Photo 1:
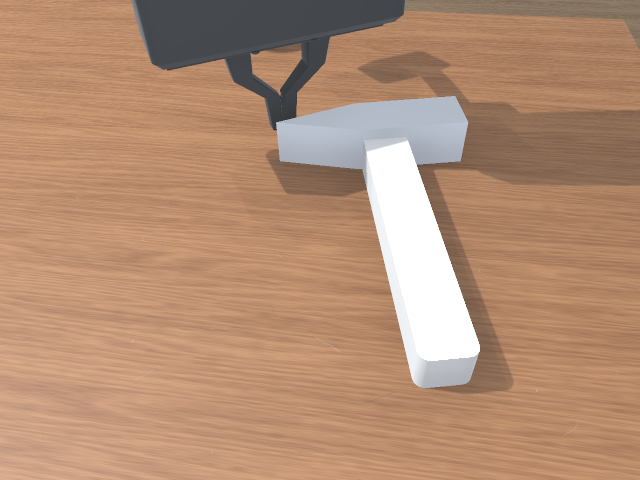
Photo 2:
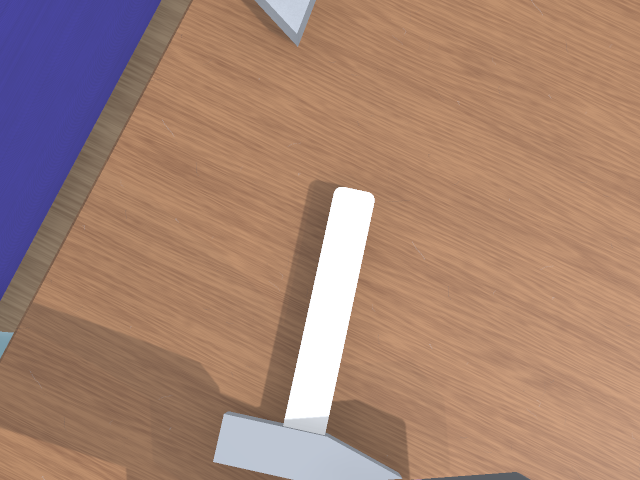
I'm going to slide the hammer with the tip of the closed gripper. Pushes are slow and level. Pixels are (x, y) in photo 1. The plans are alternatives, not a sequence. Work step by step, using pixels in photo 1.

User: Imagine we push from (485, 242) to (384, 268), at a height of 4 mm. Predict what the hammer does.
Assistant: Center of mass: (388, 141)
Looking along the push, its line passes 89 mm left of the center of mass.
Pushing on the left turns it clockwise.
Answer: It slides, and turns clockwise by about 20° (seen from above).

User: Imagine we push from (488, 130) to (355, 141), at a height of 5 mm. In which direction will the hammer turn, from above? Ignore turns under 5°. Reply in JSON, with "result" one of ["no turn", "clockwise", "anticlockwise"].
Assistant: Center of mass: (388, 141)
Looking along the push, its line passes 16 mm right of the center of mass.
Pushing on the right turns it counterclockwise.
Answer: {"result": "anticlockwise"}

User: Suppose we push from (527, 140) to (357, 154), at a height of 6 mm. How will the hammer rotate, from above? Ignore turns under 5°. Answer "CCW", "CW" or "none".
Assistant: Center of mass: (388, 141)
The line of the push goes through the center of mass.
That leaves almost no lever to turn it.
Answer: none
